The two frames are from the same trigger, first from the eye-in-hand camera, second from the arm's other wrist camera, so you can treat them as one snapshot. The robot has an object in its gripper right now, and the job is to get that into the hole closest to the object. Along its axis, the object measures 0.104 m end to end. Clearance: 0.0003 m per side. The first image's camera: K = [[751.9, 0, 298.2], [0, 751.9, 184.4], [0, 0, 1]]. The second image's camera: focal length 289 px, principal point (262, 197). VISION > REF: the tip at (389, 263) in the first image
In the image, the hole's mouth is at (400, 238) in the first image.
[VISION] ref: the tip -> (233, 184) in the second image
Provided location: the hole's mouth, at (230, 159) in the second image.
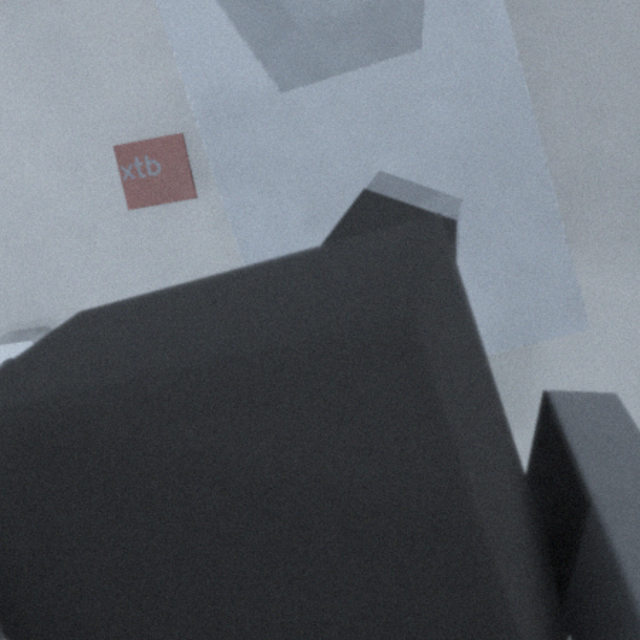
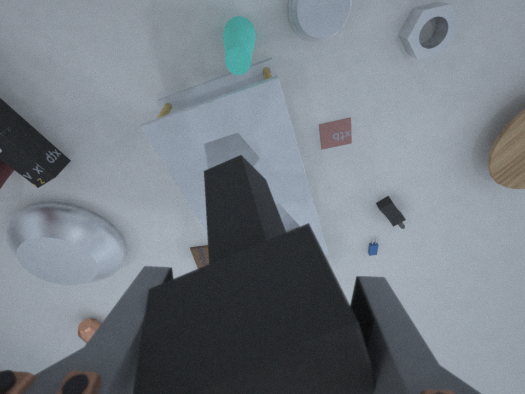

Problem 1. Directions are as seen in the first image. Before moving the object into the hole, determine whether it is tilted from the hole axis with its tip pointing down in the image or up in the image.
Up
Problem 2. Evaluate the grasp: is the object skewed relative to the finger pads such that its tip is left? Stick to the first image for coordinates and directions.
No
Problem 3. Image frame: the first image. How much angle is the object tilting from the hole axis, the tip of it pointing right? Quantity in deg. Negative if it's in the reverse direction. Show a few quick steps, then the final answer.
Tip at (389, 263)
50 mm back along its center line: (345, 364)
If it were straight, that would be at (390, 356)
The difference has a component of 45.0 px left
At about 6.46 px/mm, that's 45.0 / 6.46 = 7.0 mm
Its tail end leans asin(7.0 / 50) = 8° that way, so its tip points right
=> 8
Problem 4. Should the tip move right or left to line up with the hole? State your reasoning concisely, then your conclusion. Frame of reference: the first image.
Tip at (389, 263), hole at (400, 238)
Gap along the axis ≈ 25.2 mm
Pushed straight in, it lands at (389, 235)
Its miss has a component of 11.0 px left
Scale that way ≈ 4.0 px/mm
Offset = 11.0 / 4.0 = 2.8 mm
=> Right
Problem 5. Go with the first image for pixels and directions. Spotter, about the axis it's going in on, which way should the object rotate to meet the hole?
Clockwise
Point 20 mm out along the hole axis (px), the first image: (401, 260)
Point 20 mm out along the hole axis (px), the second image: (228, 177)
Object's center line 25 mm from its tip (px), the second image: (239, 212)
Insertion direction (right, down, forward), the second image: [-0.05, -0.61, 0.79]
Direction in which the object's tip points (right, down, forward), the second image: [-0.19, -0.57, 0.80]
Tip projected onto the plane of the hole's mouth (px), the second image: (234, 160)
